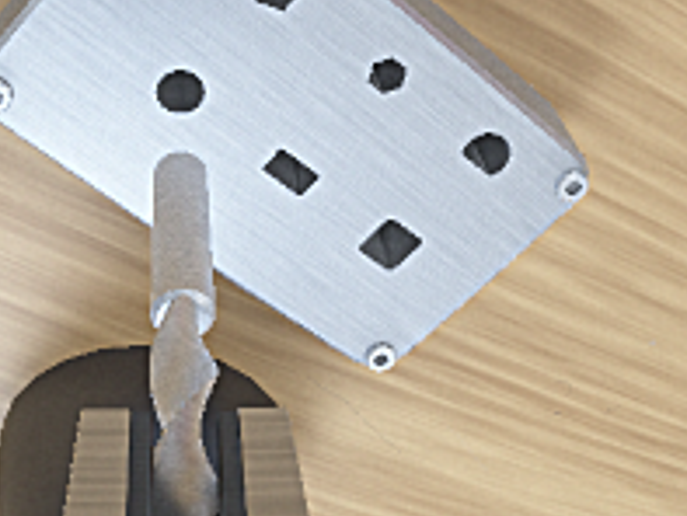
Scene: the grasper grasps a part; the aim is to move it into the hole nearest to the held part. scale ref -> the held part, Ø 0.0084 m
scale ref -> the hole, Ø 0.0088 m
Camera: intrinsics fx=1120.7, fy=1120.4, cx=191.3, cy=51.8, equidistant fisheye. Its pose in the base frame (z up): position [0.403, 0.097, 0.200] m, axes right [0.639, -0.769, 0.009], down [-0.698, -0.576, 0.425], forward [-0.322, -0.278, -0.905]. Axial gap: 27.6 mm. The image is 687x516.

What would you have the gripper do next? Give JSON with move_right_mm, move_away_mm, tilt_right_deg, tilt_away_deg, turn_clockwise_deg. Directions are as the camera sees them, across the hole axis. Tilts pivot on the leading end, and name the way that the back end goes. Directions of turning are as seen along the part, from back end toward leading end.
{"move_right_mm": 0.0, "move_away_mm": 0.2, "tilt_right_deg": 0, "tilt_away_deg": 0, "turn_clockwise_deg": 0}

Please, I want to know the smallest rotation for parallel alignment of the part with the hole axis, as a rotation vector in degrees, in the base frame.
[-1, 0, 0]

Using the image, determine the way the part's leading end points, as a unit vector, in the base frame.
[0.00, 0.01, -1.00]

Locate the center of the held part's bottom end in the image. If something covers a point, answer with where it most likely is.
(180, 171)

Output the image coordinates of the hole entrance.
(180, 92)

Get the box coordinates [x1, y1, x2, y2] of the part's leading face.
[159, 153, 201, 189]

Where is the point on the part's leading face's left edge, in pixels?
(159, 171)

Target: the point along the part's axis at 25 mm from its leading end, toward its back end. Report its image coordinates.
(181, 266)

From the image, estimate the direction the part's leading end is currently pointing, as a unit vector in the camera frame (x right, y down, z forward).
[-0.02, -0.43, 0.90]

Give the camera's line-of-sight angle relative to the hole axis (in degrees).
27

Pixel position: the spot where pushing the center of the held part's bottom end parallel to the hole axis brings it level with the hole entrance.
(180, 91)
